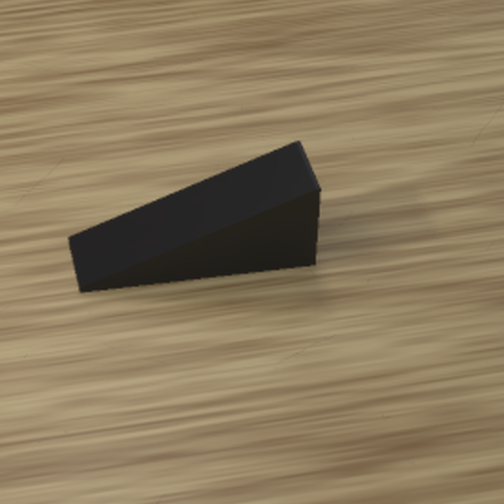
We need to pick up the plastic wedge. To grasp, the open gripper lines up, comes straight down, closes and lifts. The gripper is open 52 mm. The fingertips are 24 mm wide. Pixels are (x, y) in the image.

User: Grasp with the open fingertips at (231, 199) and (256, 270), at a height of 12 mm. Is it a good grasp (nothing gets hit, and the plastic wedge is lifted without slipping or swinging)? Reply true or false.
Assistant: true
